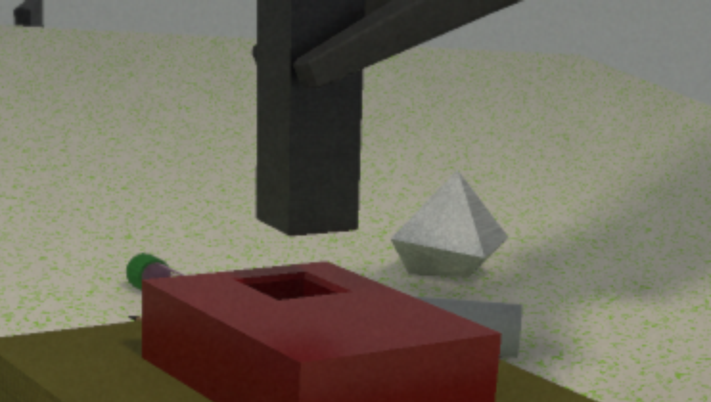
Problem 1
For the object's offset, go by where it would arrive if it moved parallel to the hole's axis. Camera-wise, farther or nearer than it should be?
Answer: Nearer
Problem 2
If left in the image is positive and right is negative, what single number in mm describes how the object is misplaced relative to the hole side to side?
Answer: -3.2 mm
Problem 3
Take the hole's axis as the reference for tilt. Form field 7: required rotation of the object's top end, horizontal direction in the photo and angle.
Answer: Right, 1.6°
